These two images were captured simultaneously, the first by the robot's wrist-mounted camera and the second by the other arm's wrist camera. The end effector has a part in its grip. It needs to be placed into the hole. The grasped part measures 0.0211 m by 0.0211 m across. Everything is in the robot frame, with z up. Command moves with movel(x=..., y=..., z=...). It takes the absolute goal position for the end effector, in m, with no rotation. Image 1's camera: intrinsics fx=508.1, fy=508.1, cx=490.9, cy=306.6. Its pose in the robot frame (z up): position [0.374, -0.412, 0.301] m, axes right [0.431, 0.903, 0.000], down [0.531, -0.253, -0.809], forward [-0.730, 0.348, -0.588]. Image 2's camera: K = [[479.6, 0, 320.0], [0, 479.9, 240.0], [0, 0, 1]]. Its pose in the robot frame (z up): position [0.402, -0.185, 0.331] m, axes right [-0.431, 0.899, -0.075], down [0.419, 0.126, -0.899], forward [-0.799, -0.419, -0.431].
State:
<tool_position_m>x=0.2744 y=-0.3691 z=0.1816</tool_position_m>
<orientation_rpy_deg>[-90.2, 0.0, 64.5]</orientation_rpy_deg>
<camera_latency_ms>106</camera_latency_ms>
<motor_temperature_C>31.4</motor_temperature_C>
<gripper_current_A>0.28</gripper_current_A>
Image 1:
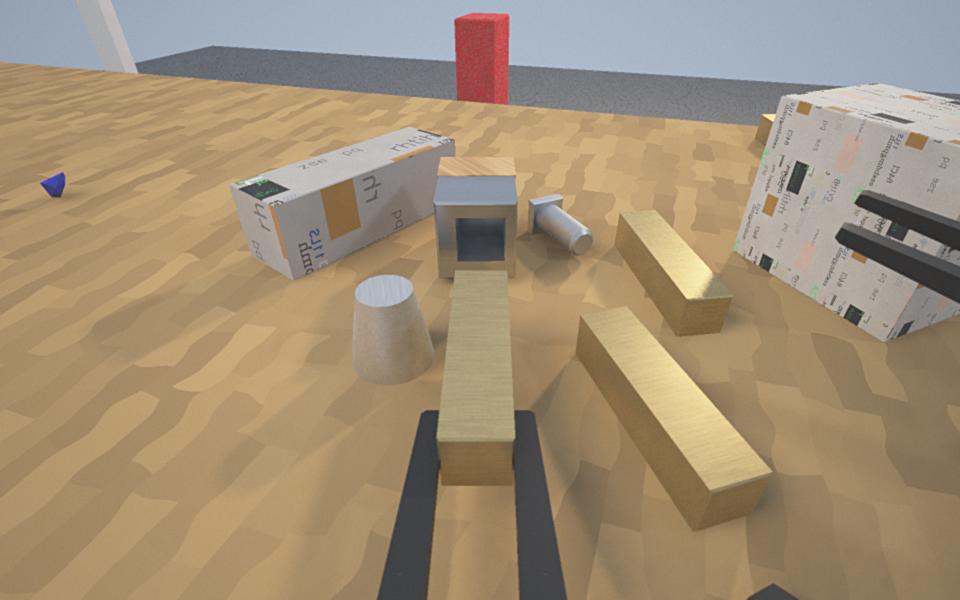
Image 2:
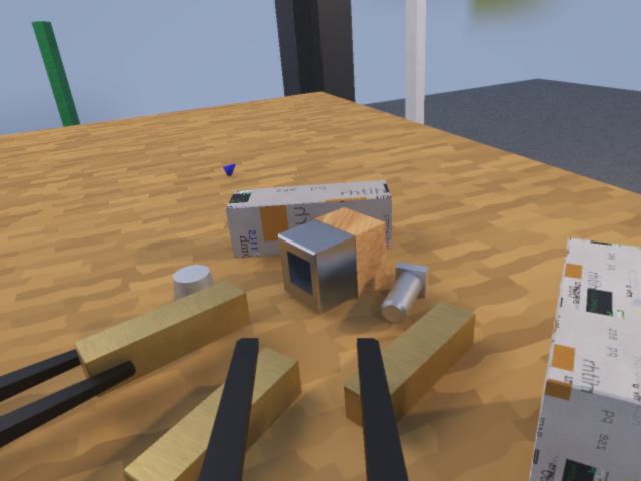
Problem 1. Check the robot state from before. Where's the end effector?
x=0.2744 y=-0.3691 z=0.1816

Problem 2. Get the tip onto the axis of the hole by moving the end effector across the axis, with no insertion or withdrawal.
movel(x=0.2742, y=-0.3696, z=0.1814)

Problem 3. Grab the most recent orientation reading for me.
[-90.2, 0.0, 64.5]
